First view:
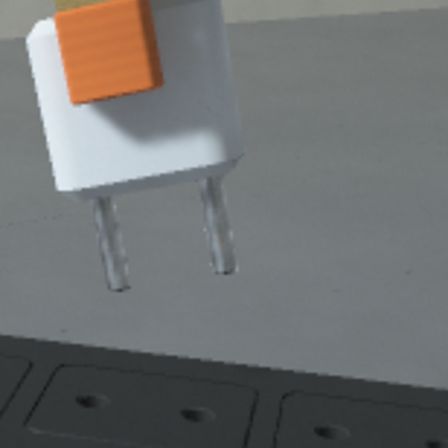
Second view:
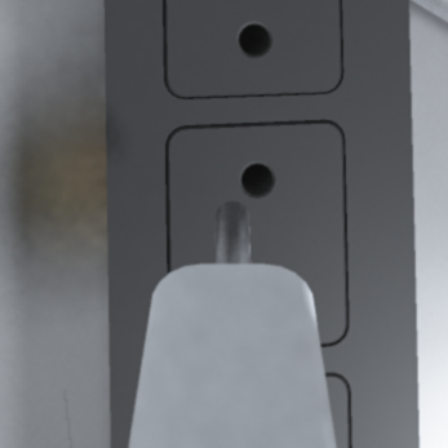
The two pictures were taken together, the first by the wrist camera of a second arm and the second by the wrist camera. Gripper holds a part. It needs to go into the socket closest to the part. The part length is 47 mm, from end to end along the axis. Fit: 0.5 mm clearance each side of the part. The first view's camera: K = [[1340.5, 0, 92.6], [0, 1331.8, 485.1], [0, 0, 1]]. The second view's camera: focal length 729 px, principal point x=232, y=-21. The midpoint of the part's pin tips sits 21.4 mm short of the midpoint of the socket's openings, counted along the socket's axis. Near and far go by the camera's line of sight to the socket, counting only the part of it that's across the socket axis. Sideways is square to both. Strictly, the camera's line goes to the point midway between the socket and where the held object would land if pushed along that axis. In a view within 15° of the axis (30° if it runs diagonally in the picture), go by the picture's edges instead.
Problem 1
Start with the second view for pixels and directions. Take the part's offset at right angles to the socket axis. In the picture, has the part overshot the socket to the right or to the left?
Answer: It has overshot to the left.

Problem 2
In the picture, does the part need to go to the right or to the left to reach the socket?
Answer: It needs to go to the right.

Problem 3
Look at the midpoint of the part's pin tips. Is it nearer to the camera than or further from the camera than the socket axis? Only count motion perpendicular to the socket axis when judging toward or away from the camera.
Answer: nearer

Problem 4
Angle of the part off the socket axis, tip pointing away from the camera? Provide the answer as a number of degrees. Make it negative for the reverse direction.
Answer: -12.3

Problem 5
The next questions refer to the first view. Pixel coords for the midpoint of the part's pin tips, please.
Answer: x=172, y=281

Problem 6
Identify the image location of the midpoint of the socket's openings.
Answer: x=145, y=407

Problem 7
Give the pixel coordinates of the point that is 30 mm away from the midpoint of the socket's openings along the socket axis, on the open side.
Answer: x=157, y=245

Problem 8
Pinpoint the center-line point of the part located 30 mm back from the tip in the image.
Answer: x=139, y=106

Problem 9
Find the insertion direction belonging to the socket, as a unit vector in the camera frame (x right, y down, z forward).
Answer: [-0.05, 0.88, 0.48]

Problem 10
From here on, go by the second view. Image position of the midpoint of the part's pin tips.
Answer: x=232, y=275

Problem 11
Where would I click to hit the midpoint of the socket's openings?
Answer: x=258, y=236

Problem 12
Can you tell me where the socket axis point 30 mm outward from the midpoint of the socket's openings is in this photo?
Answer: x=297, y=313

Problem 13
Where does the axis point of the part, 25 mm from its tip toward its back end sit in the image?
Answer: x=232, y=431

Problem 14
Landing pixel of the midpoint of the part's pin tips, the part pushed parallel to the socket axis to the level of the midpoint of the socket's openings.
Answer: x=215, y=226

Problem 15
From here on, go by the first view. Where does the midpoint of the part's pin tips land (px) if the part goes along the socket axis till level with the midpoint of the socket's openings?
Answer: x=163, y=392

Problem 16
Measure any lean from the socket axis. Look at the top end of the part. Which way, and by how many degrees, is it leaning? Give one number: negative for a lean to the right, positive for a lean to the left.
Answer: +15.0°

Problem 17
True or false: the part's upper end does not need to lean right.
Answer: false
